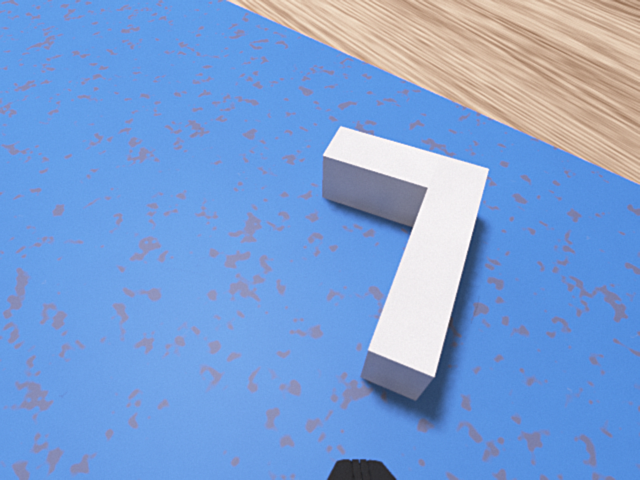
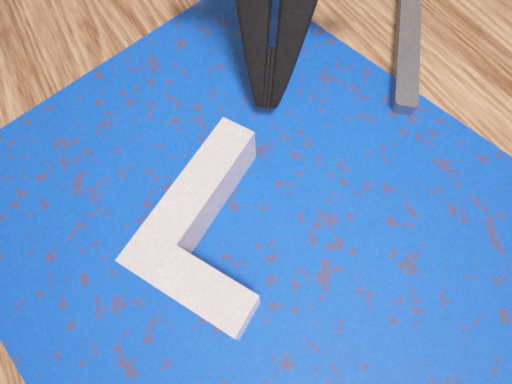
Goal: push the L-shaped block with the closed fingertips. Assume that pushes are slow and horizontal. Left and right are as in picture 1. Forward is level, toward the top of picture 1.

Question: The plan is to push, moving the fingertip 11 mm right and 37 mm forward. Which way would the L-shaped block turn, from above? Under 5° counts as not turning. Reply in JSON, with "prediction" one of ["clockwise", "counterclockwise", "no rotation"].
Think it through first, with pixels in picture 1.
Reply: The push goes from (358, 465) to (386, 340).
In picture 1, it goes mostly up.
The center of mass is at (410, 233).
The push's line passes through the center of mass.
Pushing up, through the center of mass, slides it with almost no turn.
Answer: {"prediction": "no rotation"}

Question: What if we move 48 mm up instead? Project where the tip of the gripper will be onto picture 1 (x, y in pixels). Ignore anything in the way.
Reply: (381, 431)

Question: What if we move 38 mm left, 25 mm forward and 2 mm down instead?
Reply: (236, 376)

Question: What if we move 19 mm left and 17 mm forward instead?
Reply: (294, 403)

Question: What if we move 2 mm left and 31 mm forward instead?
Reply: (348, 358)
